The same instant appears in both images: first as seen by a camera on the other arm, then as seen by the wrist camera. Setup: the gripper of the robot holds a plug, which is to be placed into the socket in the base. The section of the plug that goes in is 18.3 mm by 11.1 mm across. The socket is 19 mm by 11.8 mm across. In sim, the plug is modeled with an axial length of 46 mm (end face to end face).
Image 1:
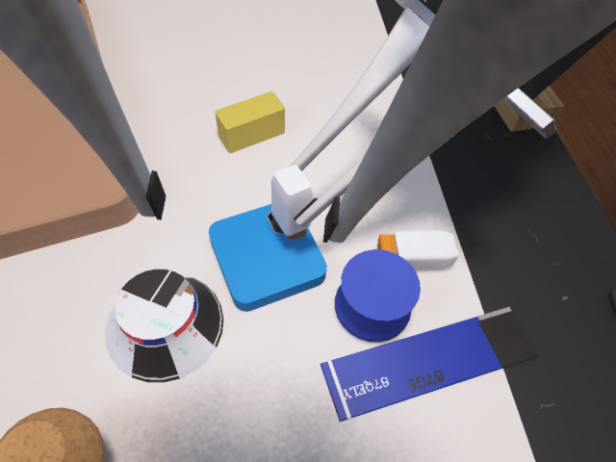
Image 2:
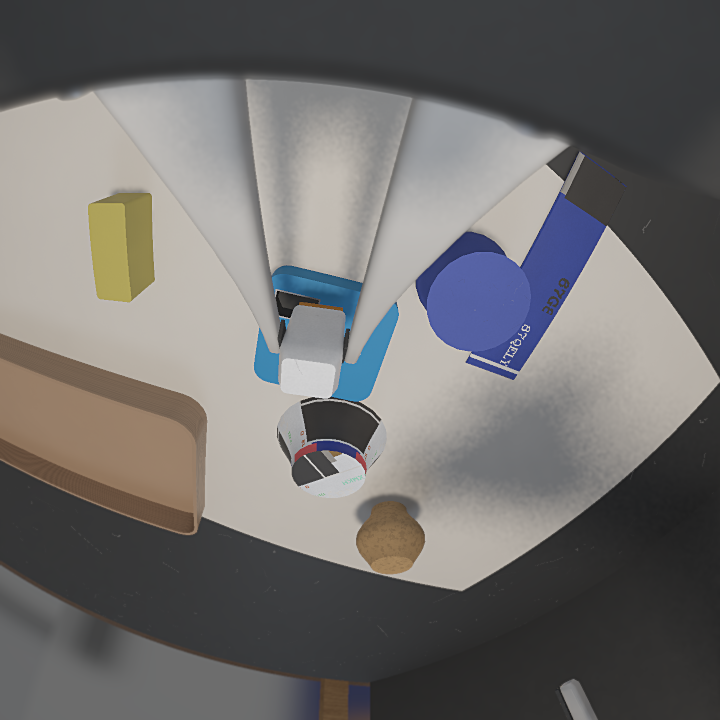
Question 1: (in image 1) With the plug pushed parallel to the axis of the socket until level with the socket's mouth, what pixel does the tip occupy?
(290, 234)
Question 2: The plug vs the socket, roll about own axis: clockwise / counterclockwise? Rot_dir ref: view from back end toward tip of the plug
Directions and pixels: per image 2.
Counterclockwise
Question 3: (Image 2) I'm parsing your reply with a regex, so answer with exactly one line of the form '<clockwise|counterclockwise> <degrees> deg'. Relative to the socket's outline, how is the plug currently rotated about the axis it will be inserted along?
counterclockwise 6 deg
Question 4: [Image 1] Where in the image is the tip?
(290, 227)
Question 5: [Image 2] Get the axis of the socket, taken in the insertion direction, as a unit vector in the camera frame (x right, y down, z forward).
[0.00, -0.54, 0.84]
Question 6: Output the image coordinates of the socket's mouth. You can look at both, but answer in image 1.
(280, 221)
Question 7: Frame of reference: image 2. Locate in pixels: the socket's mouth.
(295, 307)
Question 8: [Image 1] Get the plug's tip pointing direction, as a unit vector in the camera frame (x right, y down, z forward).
[-0.05, 0.55, 0.84]
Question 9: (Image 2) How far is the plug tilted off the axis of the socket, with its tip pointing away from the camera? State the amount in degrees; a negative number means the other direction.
0
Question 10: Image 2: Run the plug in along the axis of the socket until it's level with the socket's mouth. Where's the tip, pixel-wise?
(321, 308)
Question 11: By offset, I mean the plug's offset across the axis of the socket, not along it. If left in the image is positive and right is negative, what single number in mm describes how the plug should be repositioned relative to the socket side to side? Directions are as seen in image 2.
+11 mm
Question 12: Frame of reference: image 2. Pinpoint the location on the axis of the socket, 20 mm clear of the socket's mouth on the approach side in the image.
(288, 328)
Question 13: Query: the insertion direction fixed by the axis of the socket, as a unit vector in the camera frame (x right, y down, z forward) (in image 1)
[-0.05, 0.55, 0.83]
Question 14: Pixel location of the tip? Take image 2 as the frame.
(320, 316)
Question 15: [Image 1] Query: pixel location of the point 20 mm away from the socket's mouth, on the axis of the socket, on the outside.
(280, 202)
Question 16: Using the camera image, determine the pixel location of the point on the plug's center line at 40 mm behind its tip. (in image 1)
(292, 186)
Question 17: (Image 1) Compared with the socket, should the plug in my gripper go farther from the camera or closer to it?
It should go farther from the camera.
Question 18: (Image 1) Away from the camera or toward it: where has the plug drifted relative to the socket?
Toward it
